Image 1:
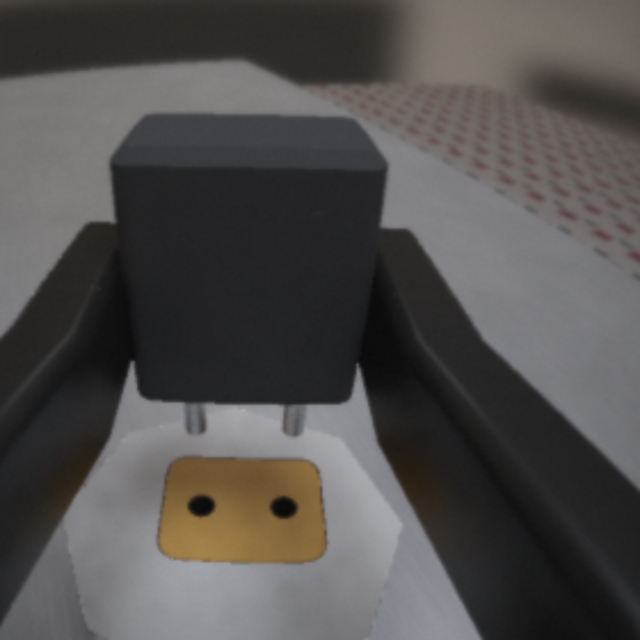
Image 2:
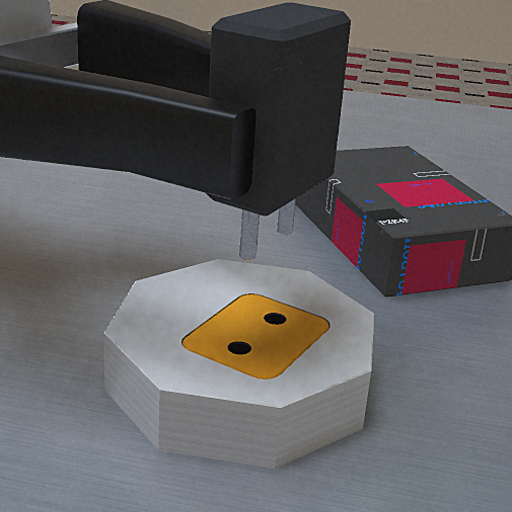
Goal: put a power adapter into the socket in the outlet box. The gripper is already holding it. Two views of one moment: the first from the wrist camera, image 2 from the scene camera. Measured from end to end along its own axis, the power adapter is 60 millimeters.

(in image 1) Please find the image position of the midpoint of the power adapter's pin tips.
x=244, y=430
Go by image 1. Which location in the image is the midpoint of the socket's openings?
x=242, y=507
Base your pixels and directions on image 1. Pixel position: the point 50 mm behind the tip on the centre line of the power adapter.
x=248, y=193
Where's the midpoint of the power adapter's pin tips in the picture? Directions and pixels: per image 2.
x=266, y=244
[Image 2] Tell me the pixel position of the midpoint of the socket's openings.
x=257, y=332
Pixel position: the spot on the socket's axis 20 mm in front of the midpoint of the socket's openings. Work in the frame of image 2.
x=262, y=269
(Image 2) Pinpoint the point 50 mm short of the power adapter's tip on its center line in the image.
x=281, y=55
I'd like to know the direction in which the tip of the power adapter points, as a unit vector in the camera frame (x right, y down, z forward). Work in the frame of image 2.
[-0.06, 0.90, 0.43]
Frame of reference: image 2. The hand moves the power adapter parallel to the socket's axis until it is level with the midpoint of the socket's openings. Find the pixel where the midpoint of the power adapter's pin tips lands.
x=259, y=333
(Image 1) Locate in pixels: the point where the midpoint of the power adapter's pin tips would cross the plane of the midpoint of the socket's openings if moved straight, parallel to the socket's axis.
x=242, y=504
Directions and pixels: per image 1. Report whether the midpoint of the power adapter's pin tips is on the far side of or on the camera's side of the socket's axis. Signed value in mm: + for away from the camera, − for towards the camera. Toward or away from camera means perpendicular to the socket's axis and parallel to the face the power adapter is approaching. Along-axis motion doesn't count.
0.6
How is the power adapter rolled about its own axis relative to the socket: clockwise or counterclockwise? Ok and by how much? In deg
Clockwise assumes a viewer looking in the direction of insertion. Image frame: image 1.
0 degrees
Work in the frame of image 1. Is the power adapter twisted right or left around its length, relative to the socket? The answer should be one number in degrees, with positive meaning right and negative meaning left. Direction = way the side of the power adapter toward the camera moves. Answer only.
0
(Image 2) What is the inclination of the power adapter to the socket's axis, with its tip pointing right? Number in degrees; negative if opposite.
0
